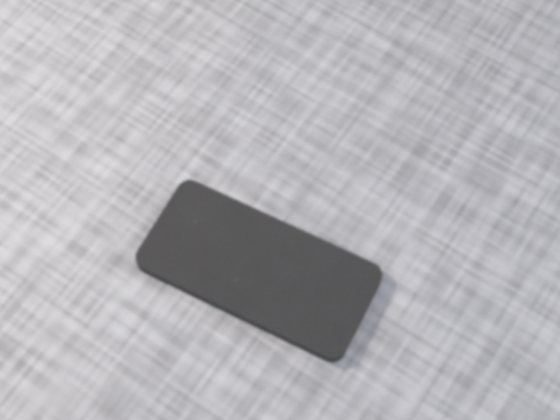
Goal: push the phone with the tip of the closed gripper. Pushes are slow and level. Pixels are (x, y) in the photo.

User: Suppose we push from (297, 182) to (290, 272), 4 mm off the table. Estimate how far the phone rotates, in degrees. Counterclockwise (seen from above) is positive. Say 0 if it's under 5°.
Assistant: -26
